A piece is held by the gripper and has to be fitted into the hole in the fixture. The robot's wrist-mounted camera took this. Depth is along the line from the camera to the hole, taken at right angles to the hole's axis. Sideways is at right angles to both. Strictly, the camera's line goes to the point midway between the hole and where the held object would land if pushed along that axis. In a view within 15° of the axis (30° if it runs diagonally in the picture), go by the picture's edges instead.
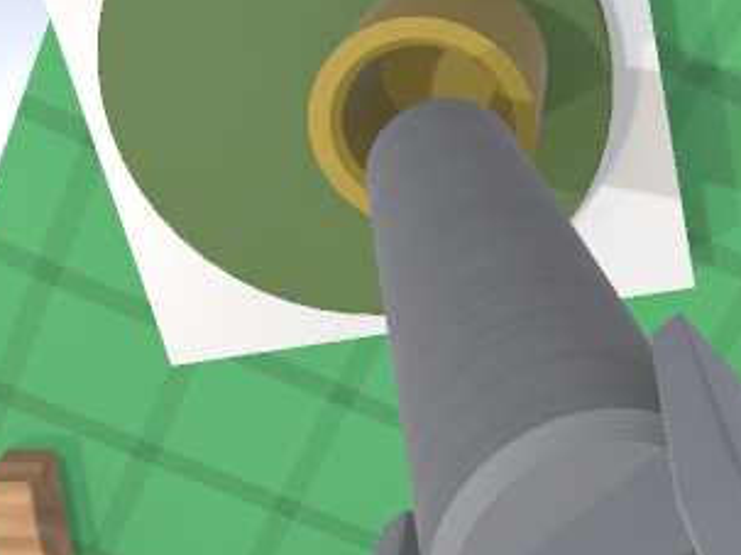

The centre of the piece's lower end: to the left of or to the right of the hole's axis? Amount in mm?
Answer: right, 7.3 mm
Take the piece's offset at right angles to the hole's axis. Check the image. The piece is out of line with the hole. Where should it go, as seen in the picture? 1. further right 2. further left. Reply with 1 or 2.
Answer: 2
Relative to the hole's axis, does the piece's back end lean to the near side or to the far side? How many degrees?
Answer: near side, 10°
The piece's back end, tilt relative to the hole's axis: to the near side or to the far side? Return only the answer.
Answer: near side
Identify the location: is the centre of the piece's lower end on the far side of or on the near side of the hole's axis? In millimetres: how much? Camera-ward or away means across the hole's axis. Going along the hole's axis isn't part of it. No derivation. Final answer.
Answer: far side, 4.2 mm
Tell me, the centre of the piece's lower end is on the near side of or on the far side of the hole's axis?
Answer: far side
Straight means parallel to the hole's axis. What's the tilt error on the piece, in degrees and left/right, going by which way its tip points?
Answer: 12° left
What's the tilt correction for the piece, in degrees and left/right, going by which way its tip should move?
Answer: 12° right
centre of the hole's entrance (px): (422, 127)
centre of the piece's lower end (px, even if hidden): (443, 169)
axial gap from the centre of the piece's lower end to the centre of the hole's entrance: 6.3 mm
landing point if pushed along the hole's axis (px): (448, 157)
